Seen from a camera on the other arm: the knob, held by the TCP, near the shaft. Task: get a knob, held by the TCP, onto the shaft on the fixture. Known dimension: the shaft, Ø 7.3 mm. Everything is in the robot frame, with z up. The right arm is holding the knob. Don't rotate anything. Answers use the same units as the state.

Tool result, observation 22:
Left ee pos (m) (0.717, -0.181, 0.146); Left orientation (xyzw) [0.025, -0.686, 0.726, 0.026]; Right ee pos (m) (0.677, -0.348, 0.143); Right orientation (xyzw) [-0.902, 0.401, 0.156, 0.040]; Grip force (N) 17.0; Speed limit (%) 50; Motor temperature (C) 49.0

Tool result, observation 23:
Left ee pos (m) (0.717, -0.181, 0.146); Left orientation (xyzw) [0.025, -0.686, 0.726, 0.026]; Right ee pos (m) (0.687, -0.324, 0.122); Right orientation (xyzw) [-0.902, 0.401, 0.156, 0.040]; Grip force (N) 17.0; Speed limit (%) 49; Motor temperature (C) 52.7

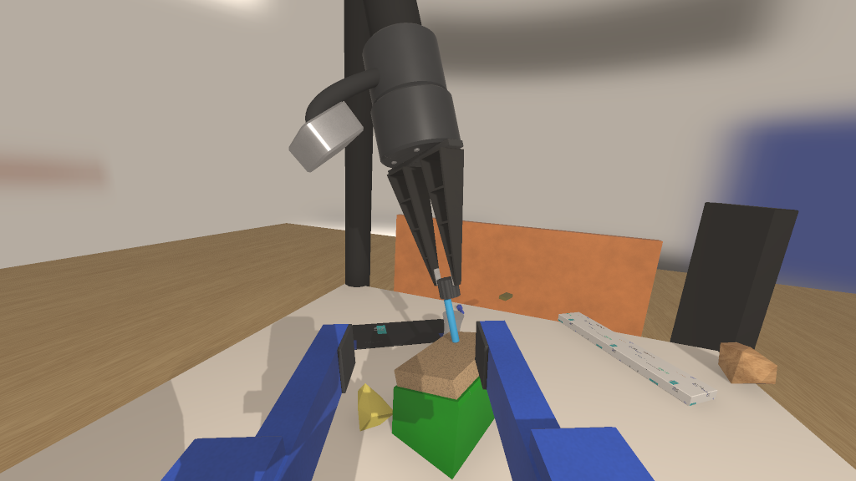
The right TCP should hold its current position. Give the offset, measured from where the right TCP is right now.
(0.000, 0.000, 0.000)
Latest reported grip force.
17.0 N
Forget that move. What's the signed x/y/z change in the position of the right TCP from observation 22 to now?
(0.010, 0.024, -0.021)
